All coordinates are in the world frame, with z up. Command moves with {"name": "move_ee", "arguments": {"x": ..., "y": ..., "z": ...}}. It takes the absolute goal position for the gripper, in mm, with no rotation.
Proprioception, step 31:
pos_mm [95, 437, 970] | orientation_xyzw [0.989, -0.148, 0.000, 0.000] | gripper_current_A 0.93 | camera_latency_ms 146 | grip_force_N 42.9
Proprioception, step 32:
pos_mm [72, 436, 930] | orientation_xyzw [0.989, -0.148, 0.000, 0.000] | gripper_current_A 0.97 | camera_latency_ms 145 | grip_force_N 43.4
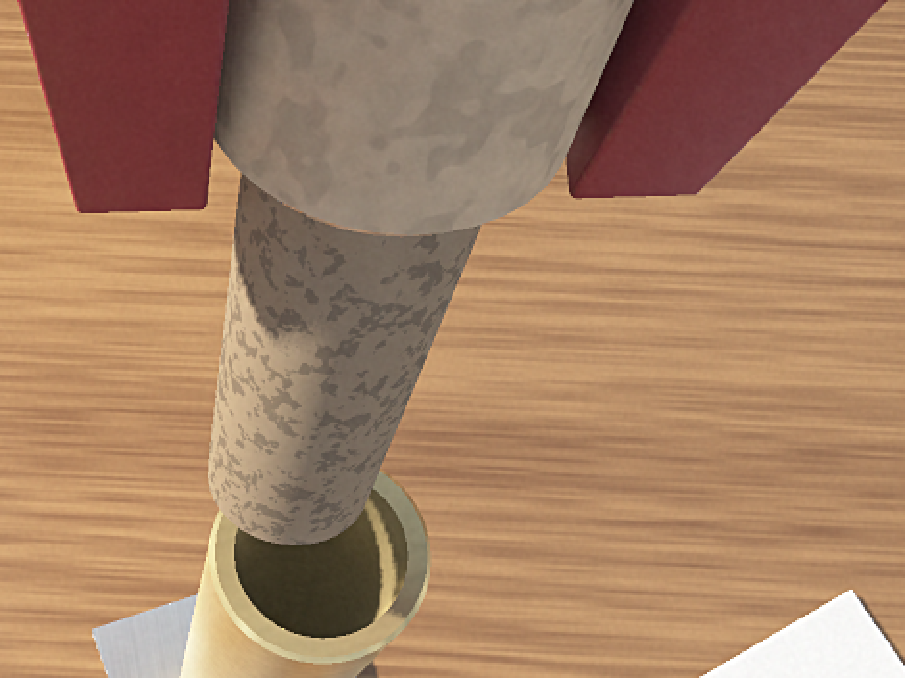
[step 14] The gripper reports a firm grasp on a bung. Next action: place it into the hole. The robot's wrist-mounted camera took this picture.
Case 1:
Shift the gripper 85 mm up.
{"name": "move_ee", "arguments": {"x": 72, "y": 436, "z": 1015}}
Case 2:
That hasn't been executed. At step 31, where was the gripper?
[95, 437, 970]
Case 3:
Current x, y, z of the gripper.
[72, 436, 930]
